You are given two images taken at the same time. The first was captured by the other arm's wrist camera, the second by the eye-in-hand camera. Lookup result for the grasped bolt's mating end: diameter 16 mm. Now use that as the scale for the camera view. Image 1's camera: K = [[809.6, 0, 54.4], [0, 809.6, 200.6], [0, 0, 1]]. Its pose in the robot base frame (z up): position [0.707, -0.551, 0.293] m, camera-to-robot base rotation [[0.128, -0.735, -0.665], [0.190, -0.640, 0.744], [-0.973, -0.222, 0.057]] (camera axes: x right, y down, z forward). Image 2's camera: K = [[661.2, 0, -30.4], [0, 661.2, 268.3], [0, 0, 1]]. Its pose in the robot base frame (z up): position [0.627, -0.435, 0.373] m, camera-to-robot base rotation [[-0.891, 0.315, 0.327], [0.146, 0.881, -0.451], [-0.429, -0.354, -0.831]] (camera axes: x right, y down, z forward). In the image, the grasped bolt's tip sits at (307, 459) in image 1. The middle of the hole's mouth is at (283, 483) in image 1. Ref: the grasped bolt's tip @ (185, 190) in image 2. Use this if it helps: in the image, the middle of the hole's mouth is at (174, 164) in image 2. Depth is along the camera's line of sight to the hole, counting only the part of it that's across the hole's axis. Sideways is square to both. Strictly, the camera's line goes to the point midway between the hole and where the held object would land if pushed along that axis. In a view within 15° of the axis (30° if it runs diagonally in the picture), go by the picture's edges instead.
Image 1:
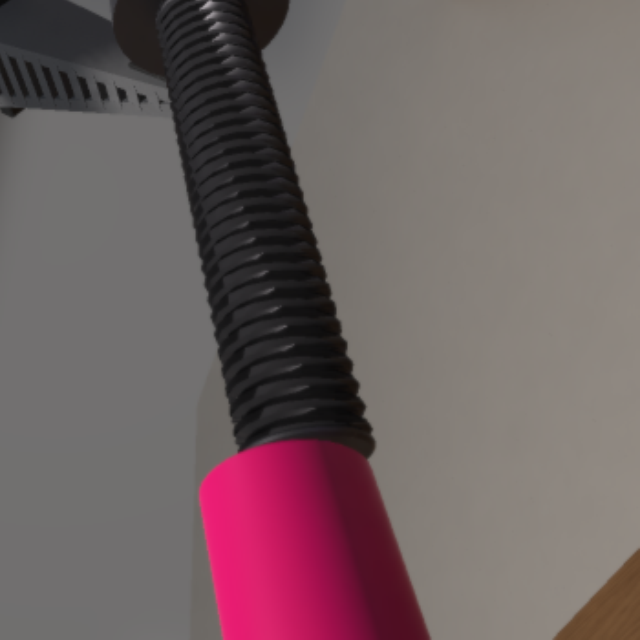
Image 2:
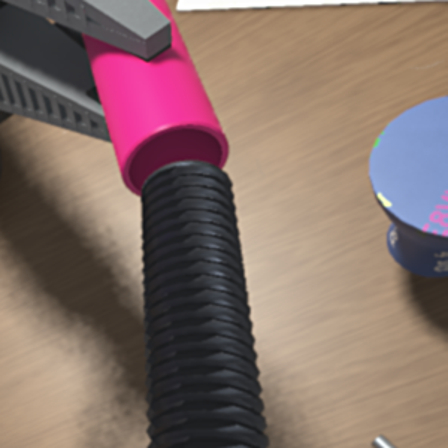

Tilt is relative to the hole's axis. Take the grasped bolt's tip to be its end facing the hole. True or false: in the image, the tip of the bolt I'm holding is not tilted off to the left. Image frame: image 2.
True

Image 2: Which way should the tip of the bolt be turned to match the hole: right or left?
Left

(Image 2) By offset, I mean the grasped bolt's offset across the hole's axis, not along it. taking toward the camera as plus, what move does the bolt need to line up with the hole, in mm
+3.7 mm
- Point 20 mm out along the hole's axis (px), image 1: (247, 339)
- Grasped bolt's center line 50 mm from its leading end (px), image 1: (229, 134)
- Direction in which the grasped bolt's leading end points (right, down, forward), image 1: [0.05, 0.79, -0.61]
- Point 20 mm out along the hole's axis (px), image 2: (205, 250)
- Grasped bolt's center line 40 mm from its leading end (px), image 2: (202, 394)
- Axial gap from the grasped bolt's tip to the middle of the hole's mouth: 3.2 mm
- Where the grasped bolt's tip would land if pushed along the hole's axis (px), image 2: (180, 177)
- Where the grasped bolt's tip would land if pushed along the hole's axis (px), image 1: (315, 485)

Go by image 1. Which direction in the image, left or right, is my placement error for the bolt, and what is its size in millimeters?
Right, 3.3 mm

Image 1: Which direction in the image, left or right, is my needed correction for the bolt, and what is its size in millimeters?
Left, 3.3 mm

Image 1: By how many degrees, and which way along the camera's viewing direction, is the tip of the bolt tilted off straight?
10° away from the camera

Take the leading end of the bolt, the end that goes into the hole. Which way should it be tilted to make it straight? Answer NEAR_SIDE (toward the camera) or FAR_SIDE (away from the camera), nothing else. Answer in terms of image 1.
NEAR_SIDE

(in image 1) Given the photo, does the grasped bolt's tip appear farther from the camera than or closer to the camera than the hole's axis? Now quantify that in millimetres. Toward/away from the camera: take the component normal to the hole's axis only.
Farther, 1.8 mm
